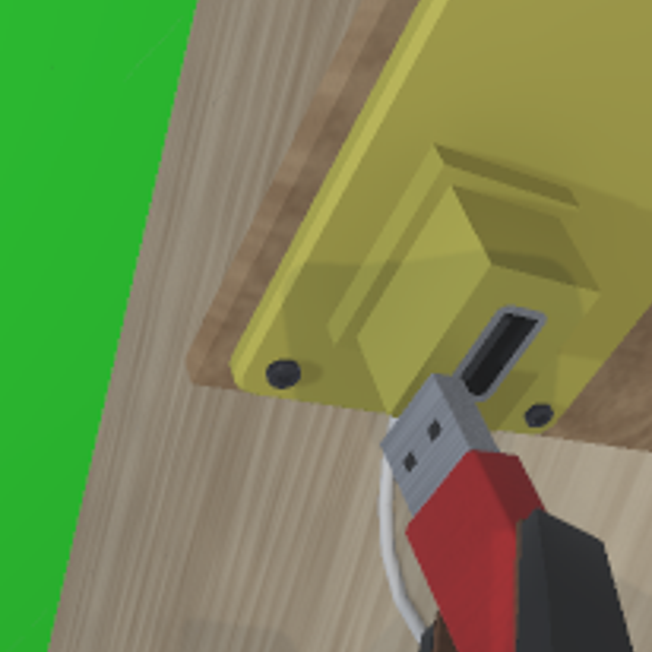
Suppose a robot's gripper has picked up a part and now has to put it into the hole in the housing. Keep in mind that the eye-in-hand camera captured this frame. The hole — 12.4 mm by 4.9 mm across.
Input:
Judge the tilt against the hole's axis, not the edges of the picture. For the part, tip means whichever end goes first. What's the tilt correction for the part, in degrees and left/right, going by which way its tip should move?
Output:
2° right
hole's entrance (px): (493, 355)
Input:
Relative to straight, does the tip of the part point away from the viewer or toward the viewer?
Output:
toward
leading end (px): (419, 410)
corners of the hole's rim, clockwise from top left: (505, 312), (539, 319), (483, 396), (449, 390)
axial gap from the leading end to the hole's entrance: 2 mm
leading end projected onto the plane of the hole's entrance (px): (414, 399)
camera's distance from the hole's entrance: 13.3 cm
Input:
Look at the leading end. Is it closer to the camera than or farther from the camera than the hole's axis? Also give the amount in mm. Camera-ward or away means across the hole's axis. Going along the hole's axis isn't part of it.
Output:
farther, 1 mm
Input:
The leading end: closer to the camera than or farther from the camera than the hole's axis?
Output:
farther
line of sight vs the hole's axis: 51 degrees
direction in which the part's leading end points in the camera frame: [-0.40, -0.80, 0.46]
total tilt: 3 degrees
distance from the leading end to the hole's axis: 10 mm
